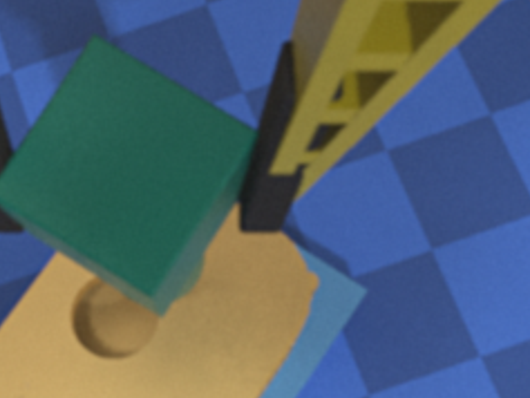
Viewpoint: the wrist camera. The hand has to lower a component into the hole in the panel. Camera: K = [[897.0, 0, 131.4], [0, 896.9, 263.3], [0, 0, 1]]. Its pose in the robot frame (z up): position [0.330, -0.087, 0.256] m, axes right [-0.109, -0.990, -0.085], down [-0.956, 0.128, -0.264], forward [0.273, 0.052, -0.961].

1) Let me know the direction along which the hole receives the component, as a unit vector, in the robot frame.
[0.00, 0.00, -1.00]

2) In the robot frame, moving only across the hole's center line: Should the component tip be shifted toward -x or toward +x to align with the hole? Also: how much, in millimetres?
-x, 4 mm

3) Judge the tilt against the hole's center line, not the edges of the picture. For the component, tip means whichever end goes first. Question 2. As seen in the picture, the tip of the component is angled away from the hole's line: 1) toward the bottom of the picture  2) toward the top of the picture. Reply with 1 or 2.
2

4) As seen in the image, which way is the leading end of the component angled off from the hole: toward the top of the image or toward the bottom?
top

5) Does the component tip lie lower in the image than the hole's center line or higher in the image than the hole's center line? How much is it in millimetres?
Higher, 5 mm

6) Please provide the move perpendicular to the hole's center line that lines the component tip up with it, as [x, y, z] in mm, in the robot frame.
[-3.9, 12.4, 0.0]

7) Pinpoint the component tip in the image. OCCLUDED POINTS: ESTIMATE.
[155, 257]

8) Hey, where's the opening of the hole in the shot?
[114, 315]

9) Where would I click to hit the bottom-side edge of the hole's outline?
[114, 359]

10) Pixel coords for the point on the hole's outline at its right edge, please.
[158, 314]

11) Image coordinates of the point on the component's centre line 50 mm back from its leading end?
[138, 209]

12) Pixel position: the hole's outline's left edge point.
[70, 316]

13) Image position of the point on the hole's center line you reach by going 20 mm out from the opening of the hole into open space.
[105, 296]

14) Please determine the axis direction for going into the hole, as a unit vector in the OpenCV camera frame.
[0.09, 0.26, 0.96]

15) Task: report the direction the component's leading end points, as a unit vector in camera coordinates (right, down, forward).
[0.08, 0.14, 0.99]

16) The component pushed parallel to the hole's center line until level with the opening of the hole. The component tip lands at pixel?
[163, 293]
